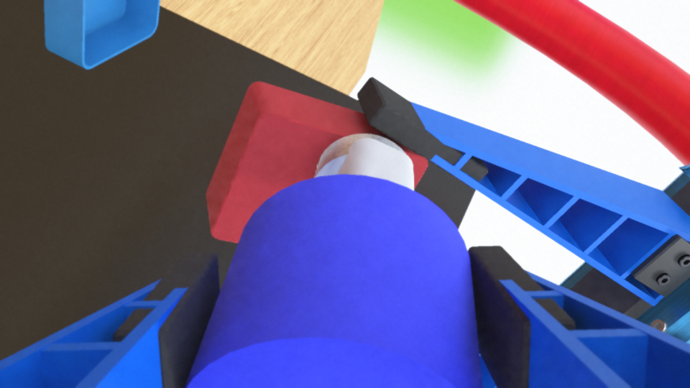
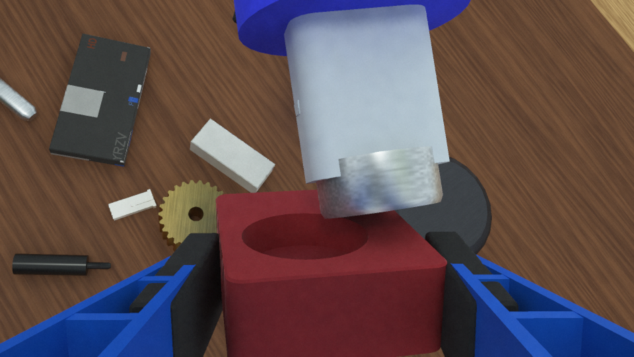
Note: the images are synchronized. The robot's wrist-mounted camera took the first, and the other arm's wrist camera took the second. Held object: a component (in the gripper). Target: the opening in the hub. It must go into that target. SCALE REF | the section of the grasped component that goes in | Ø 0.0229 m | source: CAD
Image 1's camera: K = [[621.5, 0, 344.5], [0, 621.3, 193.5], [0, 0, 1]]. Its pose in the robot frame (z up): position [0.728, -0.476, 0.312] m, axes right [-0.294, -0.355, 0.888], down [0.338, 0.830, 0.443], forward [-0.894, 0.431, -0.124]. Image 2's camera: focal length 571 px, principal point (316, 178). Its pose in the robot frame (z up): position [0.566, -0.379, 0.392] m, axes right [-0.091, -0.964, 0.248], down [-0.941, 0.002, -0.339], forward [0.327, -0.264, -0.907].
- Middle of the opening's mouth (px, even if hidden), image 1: (335, 212)
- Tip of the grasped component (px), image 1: (365, 174)
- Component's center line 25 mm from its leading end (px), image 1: (356, 239)
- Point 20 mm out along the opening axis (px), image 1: (356, 265)
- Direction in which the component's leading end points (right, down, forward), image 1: [0.09, -0.55, 0.83]
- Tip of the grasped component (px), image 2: (382, 209)
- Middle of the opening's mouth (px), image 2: (305, 233)
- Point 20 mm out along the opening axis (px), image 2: (305, 126)
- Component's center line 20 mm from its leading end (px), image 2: (366, 104)
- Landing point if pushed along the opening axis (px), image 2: (381, 229)
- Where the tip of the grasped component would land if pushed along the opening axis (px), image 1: (360, 165)

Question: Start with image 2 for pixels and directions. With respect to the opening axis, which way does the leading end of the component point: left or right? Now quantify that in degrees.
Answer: 10 degrees right

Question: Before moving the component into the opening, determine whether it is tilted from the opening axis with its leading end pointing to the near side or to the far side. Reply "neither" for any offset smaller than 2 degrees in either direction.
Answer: Near side

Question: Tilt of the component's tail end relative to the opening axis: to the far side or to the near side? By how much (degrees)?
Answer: 18 degrees to the far side

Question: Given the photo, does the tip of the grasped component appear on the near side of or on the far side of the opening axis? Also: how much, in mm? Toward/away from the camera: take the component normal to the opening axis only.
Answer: 3.5 mm to the far side

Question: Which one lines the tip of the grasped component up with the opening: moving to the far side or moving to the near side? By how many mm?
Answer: 3.5 mm to the near side
